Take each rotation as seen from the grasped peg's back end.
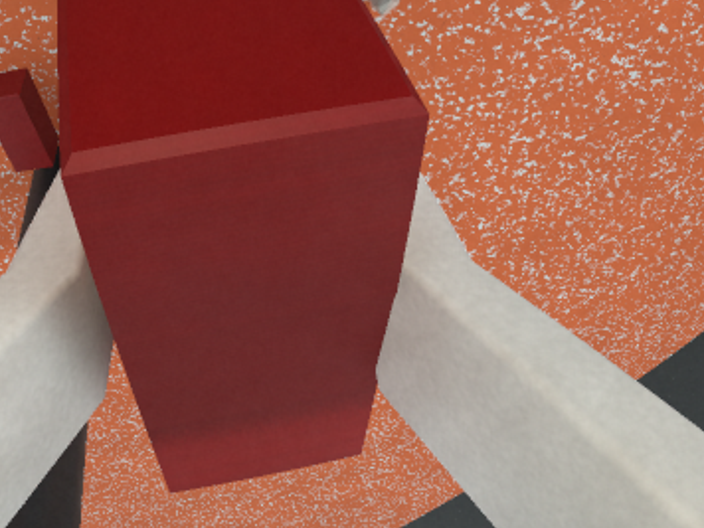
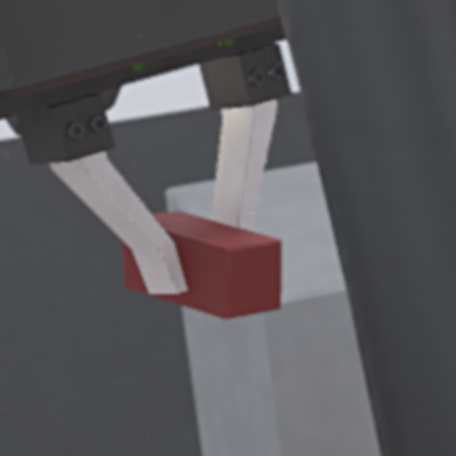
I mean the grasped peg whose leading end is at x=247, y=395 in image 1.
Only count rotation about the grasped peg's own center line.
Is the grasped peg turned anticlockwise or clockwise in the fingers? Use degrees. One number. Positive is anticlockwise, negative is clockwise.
10
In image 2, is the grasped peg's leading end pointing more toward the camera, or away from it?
Toward
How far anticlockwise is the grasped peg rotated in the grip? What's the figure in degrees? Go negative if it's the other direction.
10
